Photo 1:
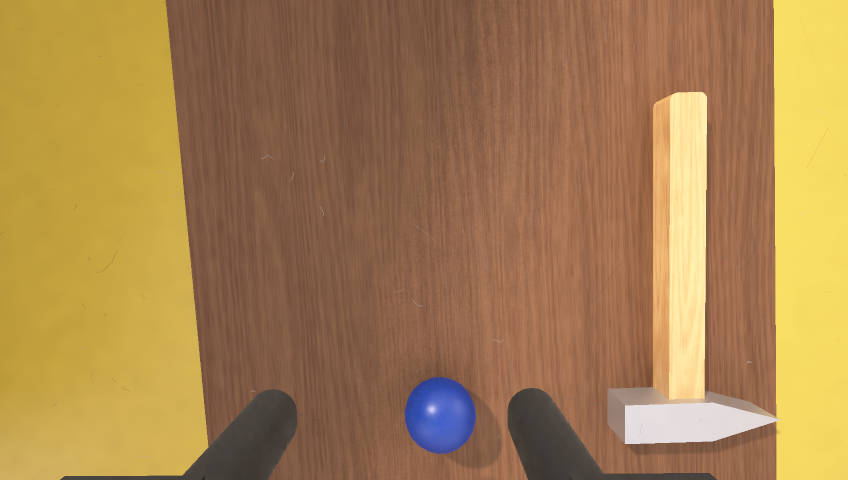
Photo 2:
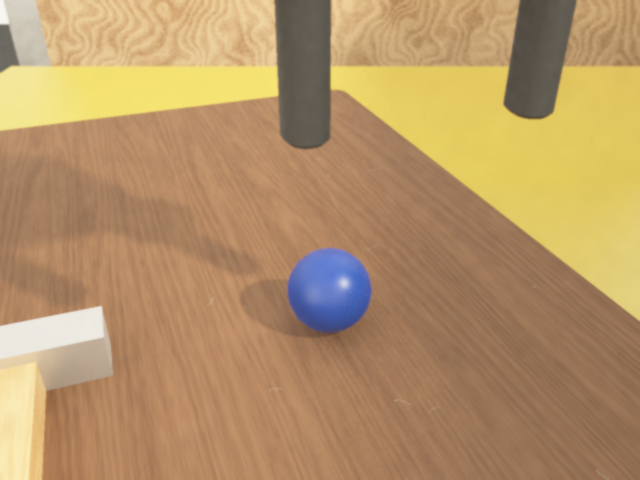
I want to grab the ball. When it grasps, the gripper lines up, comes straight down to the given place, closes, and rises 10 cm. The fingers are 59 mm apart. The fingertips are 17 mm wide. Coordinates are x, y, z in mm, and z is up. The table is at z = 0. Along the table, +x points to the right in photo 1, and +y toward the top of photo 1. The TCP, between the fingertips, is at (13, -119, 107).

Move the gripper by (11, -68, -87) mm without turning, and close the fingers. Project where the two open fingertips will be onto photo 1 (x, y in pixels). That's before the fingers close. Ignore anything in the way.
(376, 463) and (492, 462)

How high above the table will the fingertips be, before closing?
20 mm

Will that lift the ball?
No.

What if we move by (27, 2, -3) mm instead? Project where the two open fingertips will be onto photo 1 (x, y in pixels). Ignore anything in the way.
(395, 401) and (597, 400)

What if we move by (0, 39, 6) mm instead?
(289, 282) and (512, 281)

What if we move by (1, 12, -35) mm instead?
(329, 337) and (490, 337)

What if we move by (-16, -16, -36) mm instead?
(286, 410) and (444, 410)

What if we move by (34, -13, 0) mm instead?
(419, 458) and (625, 457)

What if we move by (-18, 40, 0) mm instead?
(232, 275) and (443, 274)
